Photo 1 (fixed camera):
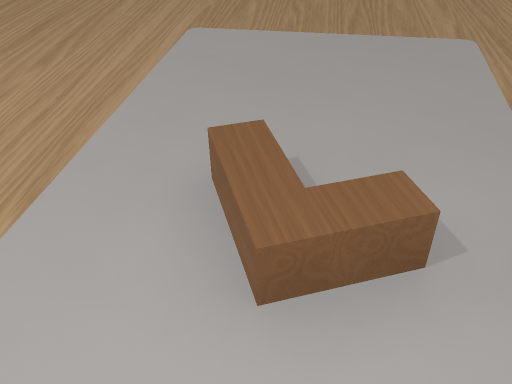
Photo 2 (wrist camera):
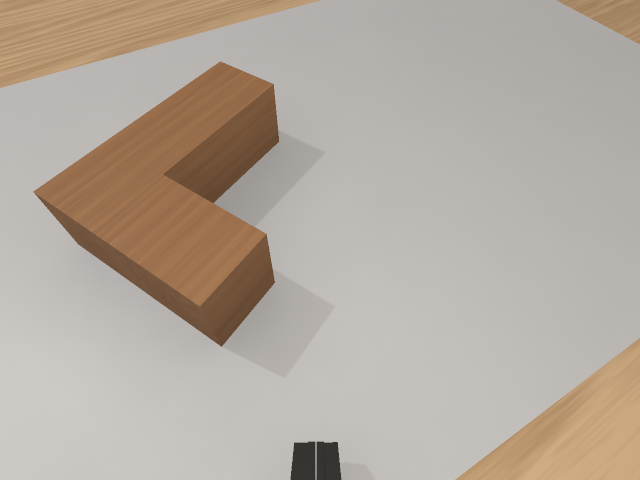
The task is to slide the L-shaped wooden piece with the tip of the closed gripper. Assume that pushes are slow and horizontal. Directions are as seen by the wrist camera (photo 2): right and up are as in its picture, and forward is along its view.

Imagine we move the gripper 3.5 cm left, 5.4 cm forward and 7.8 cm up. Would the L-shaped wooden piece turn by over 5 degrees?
Yes
